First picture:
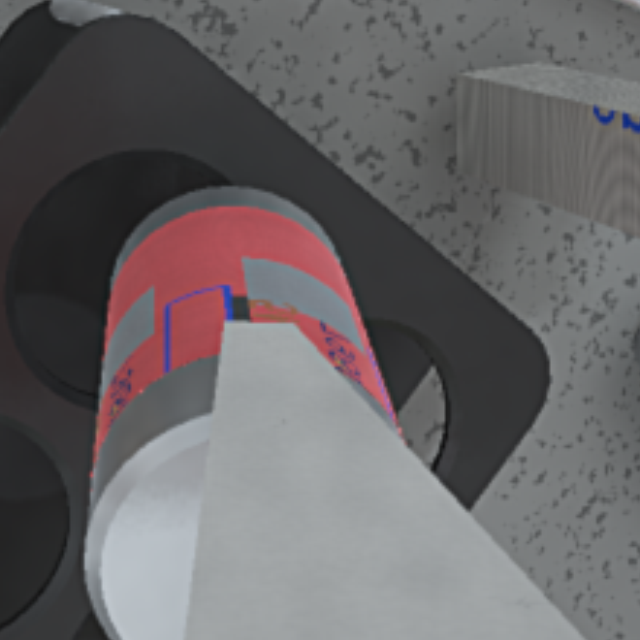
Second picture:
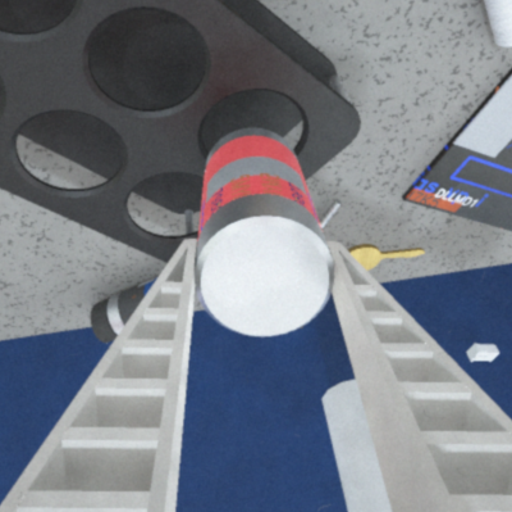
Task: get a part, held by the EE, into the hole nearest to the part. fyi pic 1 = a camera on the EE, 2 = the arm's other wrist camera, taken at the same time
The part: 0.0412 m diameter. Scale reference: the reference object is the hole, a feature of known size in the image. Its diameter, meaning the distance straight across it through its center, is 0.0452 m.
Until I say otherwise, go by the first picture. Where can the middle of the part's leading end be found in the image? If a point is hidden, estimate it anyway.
[227, 293]
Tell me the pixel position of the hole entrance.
[140, 284]
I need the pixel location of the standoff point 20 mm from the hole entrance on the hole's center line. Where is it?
[177, 318]
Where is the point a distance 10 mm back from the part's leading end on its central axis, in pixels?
[229, 316]
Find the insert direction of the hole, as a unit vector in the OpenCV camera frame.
[-0.33, -0.21, 0.92]
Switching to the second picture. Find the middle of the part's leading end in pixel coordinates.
[251, 170]
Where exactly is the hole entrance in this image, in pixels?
[253, 135]
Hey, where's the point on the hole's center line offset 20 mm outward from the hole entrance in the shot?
[260, 166]
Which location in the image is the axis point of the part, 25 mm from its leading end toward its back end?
[254, 195]
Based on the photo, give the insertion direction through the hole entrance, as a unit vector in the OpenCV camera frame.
[-0.10, -0.61, 0.79]
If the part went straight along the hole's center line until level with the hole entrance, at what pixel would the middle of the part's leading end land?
[249, 160]
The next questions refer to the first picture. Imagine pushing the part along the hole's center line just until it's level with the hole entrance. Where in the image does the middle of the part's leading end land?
[213, 282]
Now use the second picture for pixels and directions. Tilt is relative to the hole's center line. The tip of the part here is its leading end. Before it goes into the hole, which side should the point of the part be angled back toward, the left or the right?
It should be angled back toward the left.
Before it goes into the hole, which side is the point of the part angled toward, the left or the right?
It's angled toward the right.
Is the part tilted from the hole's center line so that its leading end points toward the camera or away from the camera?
away
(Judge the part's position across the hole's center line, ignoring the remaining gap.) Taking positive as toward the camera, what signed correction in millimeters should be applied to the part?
+13 mm
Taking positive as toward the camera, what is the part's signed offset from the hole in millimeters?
-13 mm
